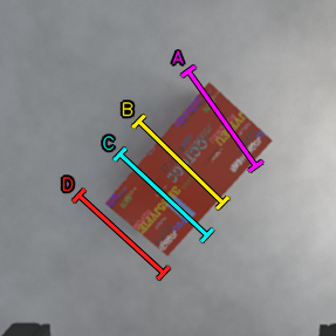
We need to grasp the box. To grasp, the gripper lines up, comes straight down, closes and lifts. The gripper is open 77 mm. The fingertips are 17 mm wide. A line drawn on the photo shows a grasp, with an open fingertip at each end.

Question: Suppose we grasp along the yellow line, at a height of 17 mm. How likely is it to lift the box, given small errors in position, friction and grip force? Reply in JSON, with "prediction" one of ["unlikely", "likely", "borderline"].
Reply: {"prediction": "likely"}
